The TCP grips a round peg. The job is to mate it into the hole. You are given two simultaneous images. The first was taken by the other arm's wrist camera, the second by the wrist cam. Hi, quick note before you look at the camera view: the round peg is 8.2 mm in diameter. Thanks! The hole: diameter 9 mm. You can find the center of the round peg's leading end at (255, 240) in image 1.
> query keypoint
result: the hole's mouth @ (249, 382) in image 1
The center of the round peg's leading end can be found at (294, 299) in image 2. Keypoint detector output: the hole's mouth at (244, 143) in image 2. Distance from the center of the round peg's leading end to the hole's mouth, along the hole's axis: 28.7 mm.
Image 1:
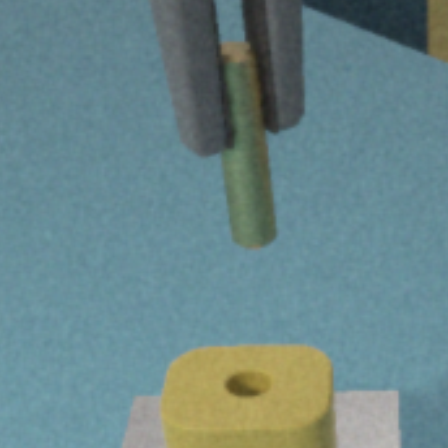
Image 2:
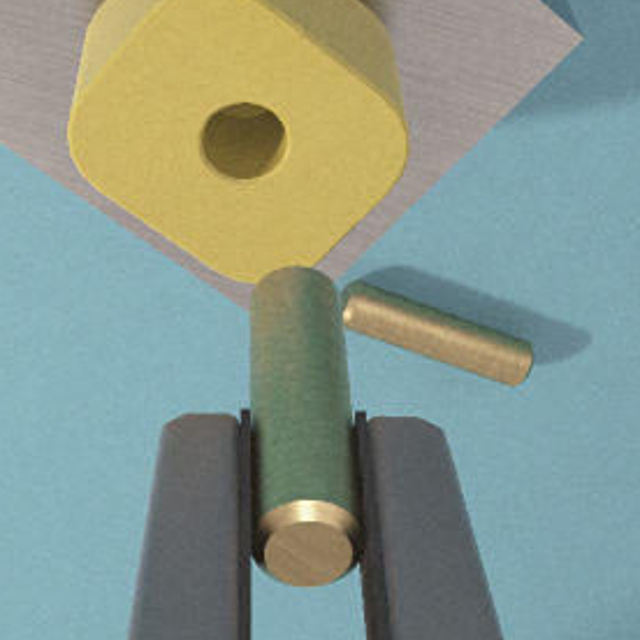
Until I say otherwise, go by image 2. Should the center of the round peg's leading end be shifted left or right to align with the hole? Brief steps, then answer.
Tip at (294, 299), hole at (244, 143)
Gap along the axis ≈ 28.7 mm
Pushed straight in, it lands at (287, 145)
Its miss has a component of 42.6 px right
Scale that way ≈ 9.56 px/mm
Offset = 42.6 / 9.56 = 4.5 mm
Answer: left

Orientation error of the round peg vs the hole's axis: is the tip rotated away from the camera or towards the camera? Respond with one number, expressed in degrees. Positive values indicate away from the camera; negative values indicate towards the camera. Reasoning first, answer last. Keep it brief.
If it were straight, the round peg would be seen about 34° from end-on
It's seen about 32° from end-on
Its back end leans 34 - 32 = 2° towards the camera, so its tip points away from the camera
Answer: 2
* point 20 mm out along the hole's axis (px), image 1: (238, 291)
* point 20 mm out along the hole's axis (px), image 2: (244, 245)
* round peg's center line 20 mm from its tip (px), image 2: (301, 435)
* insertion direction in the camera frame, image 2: [0.02, -0.60, 0.80]
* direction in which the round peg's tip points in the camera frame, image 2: [0.03, -0.57, 0.82]
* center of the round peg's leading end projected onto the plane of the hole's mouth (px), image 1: (268, 374)
